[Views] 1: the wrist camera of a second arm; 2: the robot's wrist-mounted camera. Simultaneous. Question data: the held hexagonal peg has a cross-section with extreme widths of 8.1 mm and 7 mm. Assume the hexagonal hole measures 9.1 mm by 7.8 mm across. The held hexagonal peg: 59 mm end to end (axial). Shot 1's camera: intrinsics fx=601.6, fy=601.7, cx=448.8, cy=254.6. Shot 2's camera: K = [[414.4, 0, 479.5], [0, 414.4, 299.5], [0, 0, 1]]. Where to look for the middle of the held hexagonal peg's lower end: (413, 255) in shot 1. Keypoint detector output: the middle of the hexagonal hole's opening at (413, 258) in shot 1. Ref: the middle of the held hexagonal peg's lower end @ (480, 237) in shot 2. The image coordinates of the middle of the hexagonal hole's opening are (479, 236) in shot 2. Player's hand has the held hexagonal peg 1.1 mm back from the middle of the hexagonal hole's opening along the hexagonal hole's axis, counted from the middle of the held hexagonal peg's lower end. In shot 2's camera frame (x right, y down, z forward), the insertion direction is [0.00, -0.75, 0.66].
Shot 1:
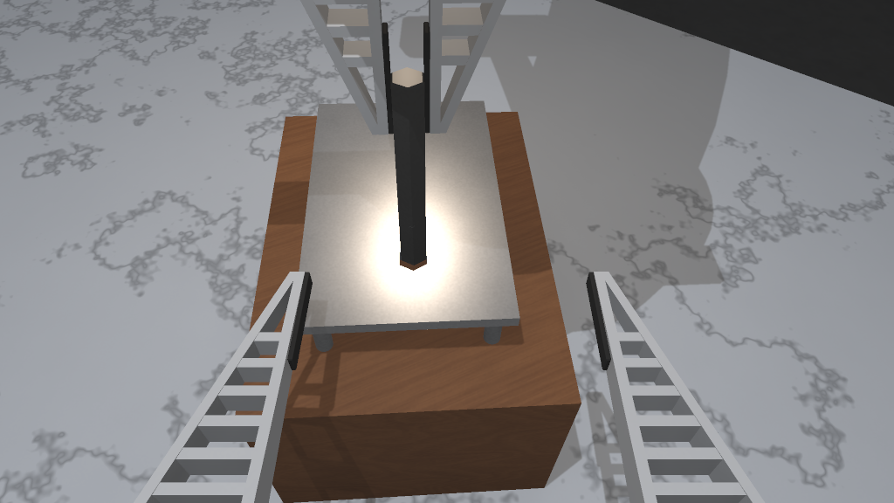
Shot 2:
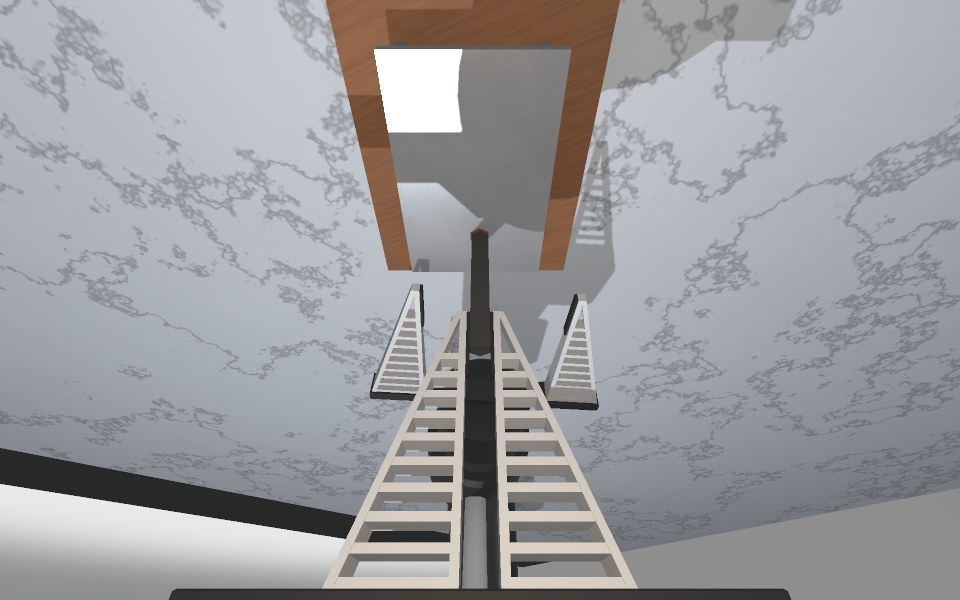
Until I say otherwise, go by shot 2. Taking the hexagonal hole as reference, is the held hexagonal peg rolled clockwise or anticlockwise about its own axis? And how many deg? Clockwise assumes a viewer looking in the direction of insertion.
0°

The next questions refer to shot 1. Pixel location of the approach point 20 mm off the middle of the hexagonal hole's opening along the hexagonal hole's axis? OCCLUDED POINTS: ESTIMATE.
(411, 209)

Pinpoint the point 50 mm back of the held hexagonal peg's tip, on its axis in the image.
(408, 111)

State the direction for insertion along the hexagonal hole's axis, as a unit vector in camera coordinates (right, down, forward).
[-0.02, 0.63, 0.77]

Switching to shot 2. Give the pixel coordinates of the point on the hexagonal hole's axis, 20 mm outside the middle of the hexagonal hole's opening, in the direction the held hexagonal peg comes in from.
(479, 268)

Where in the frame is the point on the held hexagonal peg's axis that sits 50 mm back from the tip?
(480, 329)

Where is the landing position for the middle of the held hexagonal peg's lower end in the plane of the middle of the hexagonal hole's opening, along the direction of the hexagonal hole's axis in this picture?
(480, 235)

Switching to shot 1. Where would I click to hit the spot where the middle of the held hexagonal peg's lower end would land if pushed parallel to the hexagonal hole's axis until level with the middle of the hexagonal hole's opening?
(413, 257)
